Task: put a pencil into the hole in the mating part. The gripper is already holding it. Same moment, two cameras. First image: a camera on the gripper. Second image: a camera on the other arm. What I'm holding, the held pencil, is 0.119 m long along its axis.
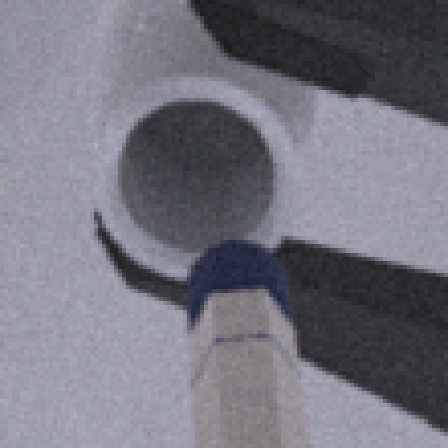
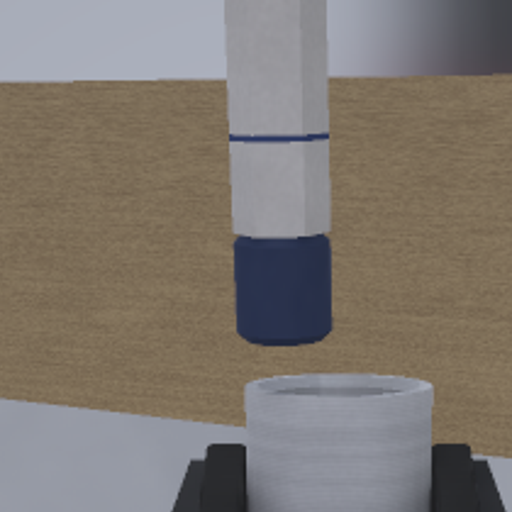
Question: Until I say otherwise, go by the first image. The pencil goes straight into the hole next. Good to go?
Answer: Not yet. Swing the pencil's rear end 5° left and 3° to the near side, pivoting on its leading end. Shift the pencil 6 mm left and 8 mm to the near side. Then slide it straight in.
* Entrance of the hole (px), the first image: (196, 181)
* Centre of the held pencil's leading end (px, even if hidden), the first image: (236, 283)
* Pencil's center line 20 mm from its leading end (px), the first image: (245, 370)
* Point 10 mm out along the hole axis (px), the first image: (191, 215)
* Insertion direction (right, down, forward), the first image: [0.00, -0.57, 0.82]
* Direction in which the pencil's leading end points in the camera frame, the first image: [-0.07, -0.61, 0.79]
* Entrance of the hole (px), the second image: (338, 384)
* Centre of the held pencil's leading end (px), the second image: (284, 338)
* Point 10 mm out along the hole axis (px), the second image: (338, 300)
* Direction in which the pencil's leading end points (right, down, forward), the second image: [0.02, 0.96, 0.29]
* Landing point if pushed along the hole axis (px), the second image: (285, 393)
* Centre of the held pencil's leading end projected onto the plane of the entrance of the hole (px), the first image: (238, 261)
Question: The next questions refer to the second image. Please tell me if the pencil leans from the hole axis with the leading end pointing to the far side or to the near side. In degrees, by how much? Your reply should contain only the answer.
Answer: 5° to the far side
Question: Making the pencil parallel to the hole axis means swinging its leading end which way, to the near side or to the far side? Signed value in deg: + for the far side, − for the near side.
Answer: -5
